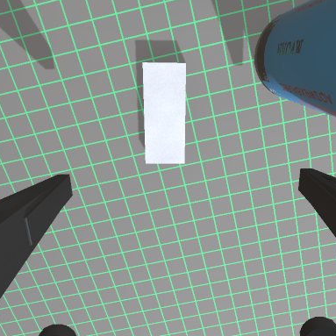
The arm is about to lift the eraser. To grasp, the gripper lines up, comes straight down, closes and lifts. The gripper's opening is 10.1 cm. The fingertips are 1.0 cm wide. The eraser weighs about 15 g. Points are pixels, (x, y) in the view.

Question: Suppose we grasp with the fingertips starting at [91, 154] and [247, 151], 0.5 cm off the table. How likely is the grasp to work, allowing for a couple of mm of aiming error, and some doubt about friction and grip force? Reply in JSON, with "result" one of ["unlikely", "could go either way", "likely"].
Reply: {"result": "likely"}
